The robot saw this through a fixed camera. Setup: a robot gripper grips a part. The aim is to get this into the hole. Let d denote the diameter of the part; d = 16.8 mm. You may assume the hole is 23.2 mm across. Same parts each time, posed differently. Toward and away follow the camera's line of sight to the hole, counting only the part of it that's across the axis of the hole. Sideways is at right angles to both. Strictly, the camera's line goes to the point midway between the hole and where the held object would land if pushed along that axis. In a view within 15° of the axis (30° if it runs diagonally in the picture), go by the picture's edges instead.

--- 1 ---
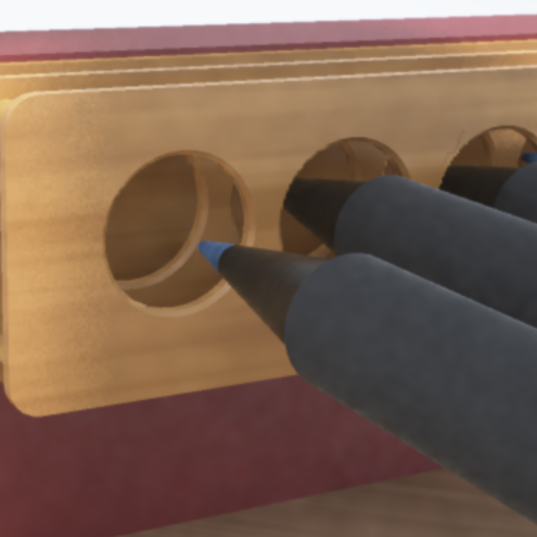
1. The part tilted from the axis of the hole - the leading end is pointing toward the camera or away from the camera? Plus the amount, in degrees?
0 deg
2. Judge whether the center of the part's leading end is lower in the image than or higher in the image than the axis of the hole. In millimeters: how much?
0.0 mm

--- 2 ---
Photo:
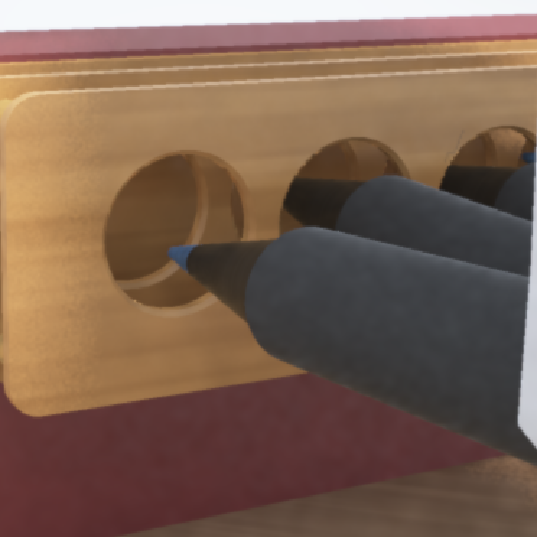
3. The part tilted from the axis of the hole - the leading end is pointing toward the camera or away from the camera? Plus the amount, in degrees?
Away, 3 deg
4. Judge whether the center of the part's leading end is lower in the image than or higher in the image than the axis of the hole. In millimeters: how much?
Lower, 2.8 mm

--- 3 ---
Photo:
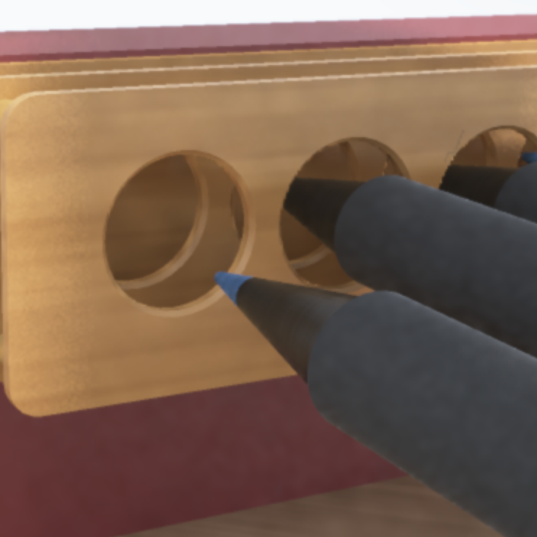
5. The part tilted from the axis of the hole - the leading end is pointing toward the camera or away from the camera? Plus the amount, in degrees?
0 deg
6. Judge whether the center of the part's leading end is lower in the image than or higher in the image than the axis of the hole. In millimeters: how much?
Lower, 2.7 mm

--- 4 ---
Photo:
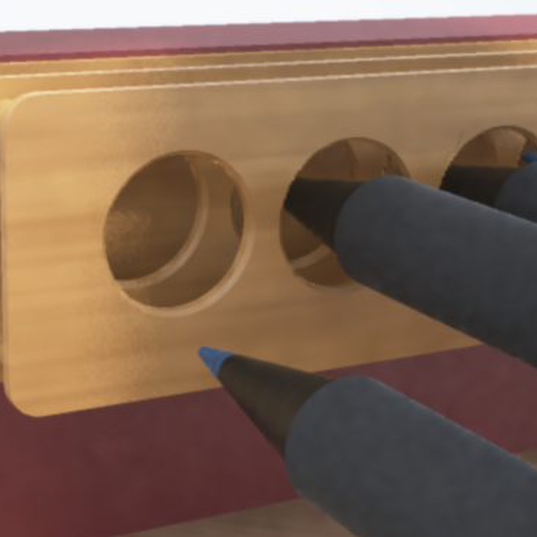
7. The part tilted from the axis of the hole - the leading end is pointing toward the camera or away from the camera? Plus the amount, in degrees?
0 deg
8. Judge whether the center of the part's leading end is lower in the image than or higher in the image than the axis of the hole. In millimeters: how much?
Lower, 12.7 mm

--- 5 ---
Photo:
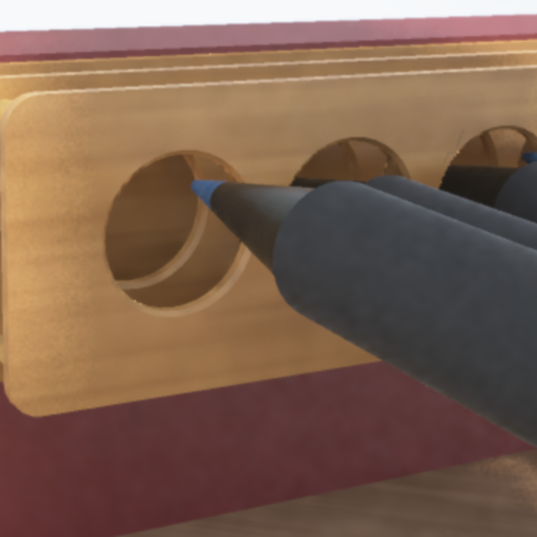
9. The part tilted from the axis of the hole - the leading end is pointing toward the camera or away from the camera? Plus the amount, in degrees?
Away, 1 deg
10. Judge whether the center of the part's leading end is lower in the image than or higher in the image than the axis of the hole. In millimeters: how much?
Higher, 7.1 mm

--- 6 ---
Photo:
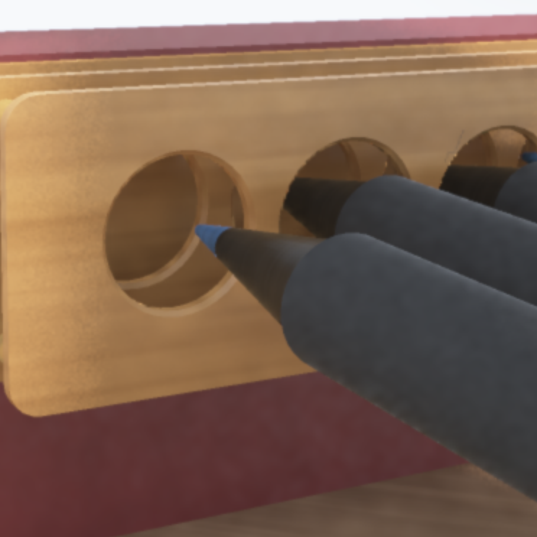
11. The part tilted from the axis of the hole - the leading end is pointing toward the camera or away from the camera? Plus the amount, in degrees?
0 deg
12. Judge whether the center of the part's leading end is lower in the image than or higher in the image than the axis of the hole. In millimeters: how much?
Higher, 1.8 mm

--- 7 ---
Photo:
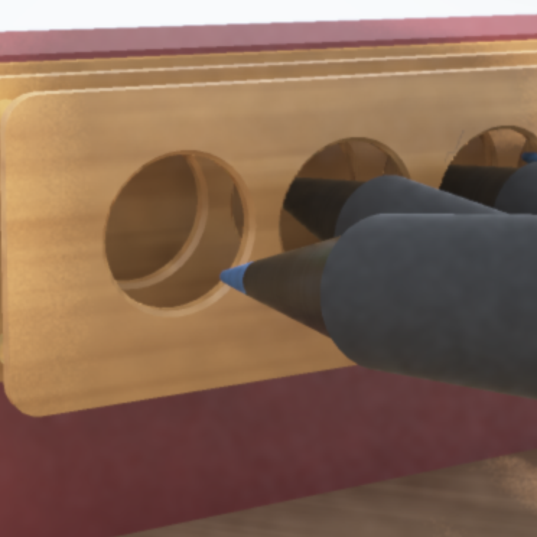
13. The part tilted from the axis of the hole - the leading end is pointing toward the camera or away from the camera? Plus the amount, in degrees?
Away, 6 deg
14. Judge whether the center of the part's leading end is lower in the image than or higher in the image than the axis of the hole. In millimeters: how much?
Lower, 2.1 mm

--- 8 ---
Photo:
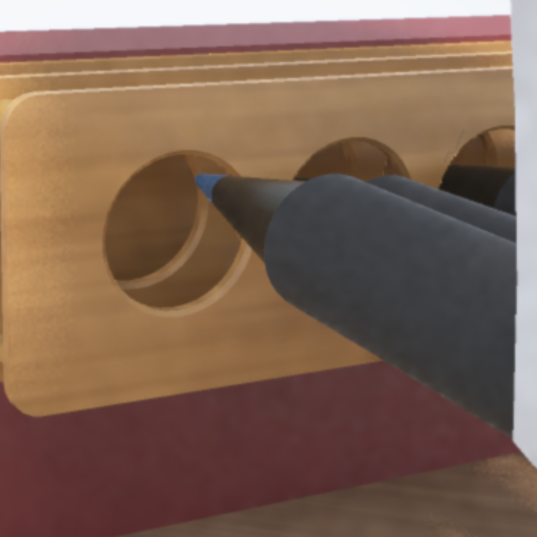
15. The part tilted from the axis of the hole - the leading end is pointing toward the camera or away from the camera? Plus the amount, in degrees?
Away, 3 deg
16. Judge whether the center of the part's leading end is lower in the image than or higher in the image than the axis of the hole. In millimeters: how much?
Higher, 8.2 mm
